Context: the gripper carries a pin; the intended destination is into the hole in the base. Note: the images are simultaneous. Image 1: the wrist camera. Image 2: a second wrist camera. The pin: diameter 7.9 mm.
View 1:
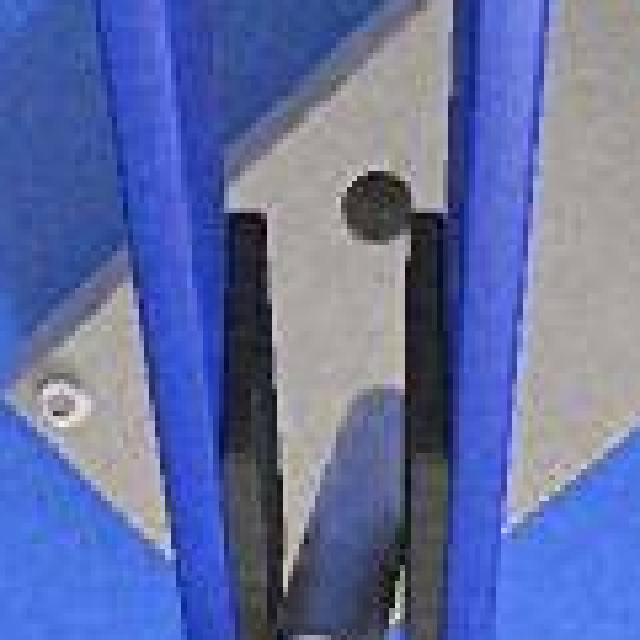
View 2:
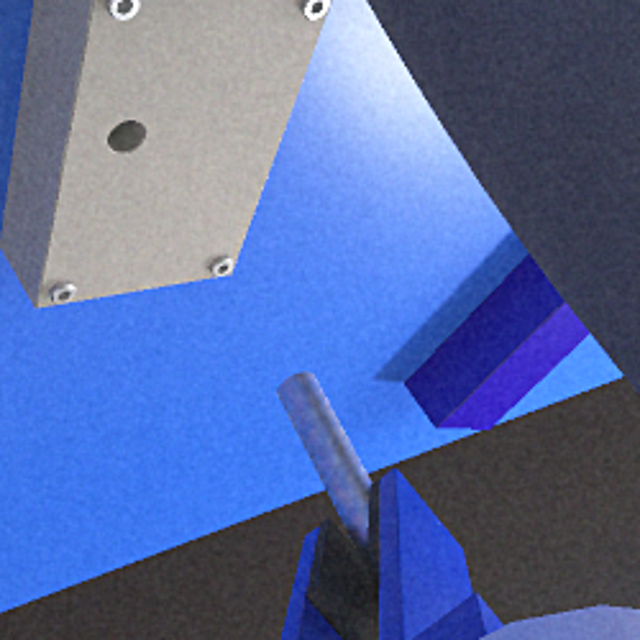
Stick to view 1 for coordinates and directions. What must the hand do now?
Tilt the pin's tail end 5° right and 2° to the far side, pivoting on its leading end. Move the pin 0.7 mm left and 0.9 mm to the near side. Then slide it straight in.
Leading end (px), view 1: (384, 430)
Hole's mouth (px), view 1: (377, 207)
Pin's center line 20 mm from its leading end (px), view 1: (363, 509)
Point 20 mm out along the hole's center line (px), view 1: (377, 257)
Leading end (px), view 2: (295, 384)
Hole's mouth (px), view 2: (126, 137)
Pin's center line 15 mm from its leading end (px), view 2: (329, 450)
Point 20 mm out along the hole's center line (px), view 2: (170, 203)
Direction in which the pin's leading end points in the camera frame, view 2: [-0.44, -0.81, 0.38]
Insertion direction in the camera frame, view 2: [-0.53, -0.77, 0.35]
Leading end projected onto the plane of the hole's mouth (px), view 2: (131, 137)
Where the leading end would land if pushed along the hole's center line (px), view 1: (383, 215)
